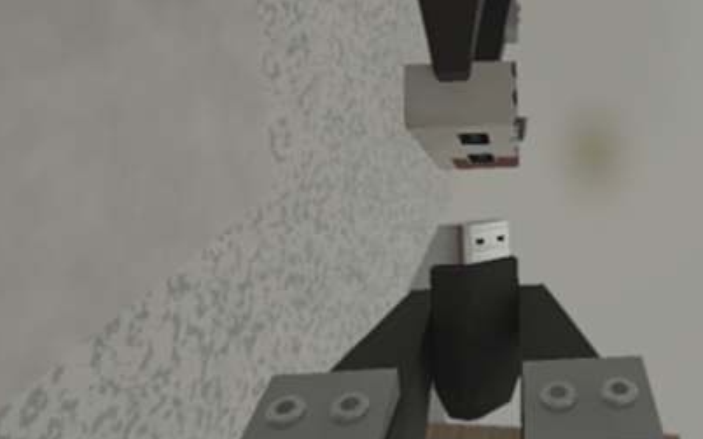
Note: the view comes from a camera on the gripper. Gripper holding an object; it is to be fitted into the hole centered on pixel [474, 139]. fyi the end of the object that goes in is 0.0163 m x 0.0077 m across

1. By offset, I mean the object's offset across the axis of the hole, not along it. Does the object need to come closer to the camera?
No.
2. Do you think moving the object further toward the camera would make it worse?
Yes
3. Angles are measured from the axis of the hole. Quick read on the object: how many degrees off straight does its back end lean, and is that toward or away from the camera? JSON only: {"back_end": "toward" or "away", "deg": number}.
{"back_end": "away", "deg": 6}
